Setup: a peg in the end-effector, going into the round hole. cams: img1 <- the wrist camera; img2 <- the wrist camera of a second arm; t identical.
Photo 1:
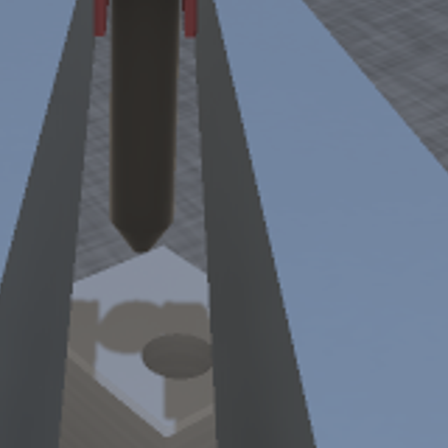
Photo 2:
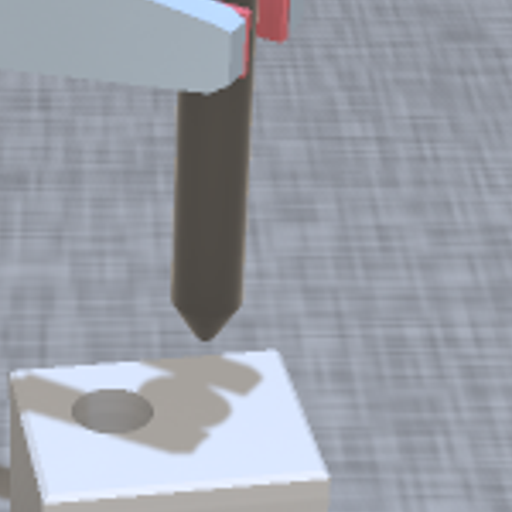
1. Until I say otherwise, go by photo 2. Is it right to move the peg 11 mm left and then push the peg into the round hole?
Yes. It's already straight, so go ahead.
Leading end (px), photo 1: (141, 248)
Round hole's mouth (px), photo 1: (178, 355)
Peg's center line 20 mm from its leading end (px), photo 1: (143, 115)
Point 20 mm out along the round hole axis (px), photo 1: (183, 228)
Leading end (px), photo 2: (205, 335)
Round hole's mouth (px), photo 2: (112, 411)
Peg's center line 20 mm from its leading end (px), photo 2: (211, 185)
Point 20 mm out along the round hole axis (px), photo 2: (115, 266)
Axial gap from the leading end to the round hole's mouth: 11 mm
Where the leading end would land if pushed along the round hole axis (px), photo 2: (202, 412)
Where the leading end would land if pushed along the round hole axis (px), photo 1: (140, 313)
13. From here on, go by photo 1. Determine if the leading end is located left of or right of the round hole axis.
Left
